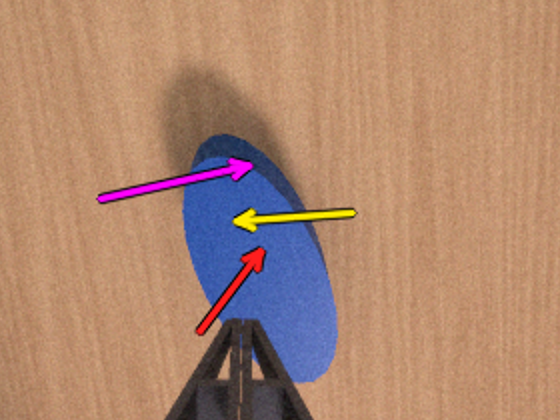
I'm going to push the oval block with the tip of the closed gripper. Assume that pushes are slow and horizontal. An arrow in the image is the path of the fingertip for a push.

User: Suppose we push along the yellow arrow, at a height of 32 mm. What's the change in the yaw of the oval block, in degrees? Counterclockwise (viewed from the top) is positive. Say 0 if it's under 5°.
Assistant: 30
